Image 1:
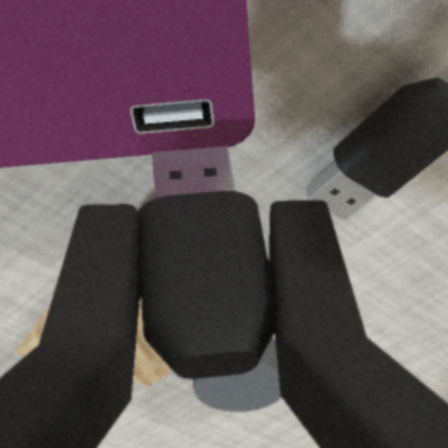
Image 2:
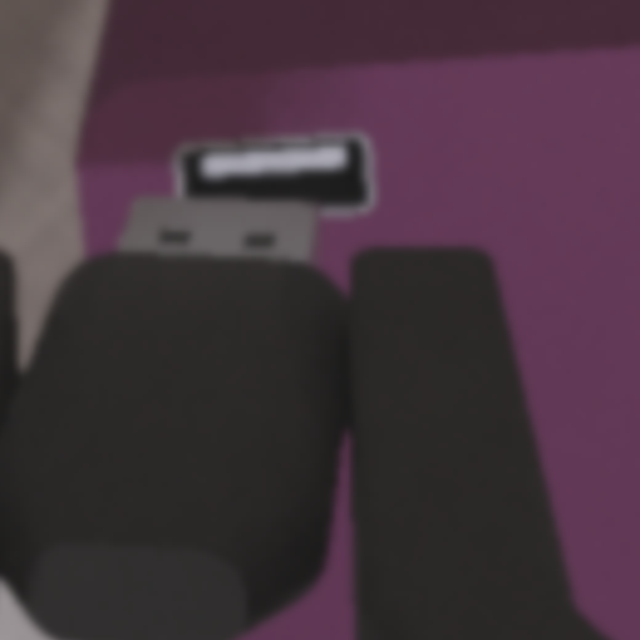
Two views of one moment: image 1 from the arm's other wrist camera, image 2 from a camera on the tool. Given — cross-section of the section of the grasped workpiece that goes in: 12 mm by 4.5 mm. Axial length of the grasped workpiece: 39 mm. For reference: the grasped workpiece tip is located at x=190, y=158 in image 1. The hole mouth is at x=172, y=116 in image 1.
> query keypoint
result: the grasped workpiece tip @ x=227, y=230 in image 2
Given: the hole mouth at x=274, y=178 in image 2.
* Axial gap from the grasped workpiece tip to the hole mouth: 9.2 mm
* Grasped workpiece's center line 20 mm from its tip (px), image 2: x=186, y=394
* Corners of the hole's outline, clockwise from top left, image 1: x=131, y=107, x=209, y=100, x=212, y=125, x=137, y=132
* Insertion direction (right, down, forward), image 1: [-0.04, -0.80, 0.60]
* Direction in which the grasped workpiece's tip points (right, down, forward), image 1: [-0.12, -0.81, 0.58]
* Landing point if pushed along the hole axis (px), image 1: x=190, y=120

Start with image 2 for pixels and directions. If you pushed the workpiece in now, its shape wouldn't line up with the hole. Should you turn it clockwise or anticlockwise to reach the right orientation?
Turn it anticlockwise.

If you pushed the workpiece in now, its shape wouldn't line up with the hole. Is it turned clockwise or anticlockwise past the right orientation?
It's turned clockwise past it.
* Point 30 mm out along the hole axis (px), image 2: x=263, y=422

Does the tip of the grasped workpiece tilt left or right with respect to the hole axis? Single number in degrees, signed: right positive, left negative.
5

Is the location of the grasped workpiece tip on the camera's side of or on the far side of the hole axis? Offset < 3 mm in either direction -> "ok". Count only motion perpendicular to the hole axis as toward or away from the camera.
ok

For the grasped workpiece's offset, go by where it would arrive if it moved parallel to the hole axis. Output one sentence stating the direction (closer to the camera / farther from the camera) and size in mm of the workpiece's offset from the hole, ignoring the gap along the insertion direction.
The workpiece is 0.8 mm closer to the camera.

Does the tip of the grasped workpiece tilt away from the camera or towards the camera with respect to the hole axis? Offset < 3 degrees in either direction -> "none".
none
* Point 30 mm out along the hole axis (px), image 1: x=171, y=254

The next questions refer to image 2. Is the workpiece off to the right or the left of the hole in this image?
The left

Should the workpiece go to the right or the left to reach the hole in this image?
The right
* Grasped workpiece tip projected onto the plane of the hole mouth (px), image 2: x=232, y=165
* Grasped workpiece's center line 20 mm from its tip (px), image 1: x=202, y=254

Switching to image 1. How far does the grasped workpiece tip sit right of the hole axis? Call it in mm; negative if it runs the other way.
2.9

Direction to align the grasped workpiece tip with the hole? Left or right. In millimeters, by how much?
2.9 mm left

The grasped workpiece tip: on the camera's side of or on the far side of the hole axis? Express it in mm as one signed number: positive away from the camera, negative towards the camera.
0.8

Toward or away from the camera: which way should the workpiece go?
Toward the camera

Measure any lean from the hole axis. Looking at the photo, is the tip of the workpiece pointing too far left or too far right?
It's pointing too far left.

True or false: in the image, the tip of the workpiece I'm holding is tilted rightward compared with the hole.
False
